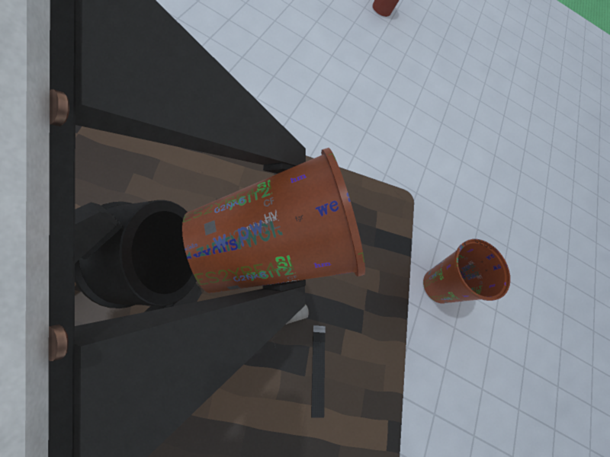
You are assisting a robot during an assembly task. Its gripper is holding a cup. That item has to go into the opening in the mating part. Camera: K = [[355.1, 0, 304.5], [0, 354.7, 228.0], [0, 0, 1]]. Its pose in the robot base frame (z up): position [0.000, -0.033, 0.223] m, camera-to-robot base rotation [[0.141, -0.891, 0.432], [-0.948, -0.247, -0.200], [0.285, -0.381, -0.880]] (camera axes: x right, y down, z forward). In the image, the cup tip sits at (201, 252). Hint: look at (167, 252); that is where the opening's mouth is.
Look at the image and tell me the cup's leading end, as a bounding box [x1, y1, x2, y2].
[182, 211, 217, 293]
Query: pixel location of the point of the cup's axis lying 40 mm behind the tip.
(323, 217)
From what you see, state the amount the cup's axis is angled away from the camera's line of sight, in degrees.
72 degrees
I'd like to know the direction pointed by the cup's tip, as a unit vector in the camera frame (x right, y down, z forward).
[-0.96, 0.27, 0.02]
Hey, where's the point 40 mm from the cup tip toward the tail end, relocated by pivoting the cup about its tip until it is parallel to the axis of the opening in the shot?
(317, 246)
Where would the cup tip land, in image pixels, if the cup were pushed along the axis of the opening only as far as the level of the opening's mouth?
(160, 254)
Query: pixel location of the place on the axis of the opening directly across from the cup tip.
(208, 250)
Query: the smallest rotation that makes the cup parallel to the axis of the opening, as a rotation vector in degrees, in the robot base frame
[-15, -14, -16]
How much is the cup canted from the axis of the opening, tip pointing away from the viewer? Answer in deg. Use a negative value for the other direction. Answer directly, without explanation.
-24
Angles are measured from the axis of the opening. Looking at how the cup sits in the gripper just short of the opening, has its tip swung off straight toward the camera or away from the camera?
Its tip has swung 24° toward the camera.
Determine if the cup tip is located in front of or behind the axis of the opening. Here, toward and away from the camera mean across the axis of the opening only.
in front
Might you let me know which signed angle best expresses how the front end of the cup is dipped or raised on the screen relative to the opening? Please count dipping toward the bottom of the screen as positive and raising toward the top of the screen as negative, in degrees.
+13°
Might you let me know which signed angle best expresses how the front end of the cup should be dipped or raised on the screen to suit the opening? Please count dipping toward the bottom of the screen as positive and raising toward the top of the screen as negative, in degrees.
-13°
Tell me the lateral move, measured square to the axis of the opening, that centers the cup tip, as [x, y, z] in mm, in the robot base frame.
[1.9, -1.7, -2.0]
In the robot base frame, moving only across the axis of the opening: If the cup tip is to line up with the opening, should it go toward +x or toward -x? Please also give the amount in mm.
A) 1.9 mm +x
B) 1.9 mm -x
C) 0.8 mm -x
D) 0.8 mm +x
A
